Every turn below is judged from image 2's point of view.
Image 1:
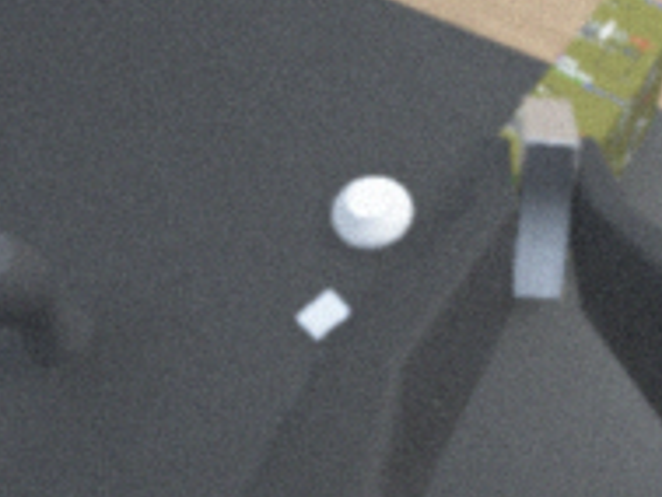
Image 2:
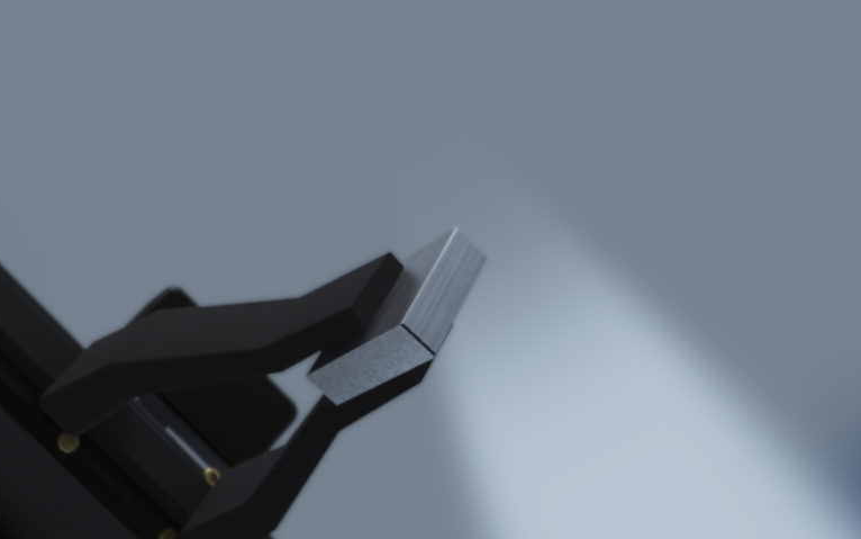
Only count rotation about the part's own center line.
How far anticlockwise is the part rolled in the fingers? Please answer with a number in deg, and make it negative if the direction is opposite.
4.2
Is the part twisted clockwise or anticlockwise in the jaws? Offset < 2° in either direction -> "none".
Anticlockwise
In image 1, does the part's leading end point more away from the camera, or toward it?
Away
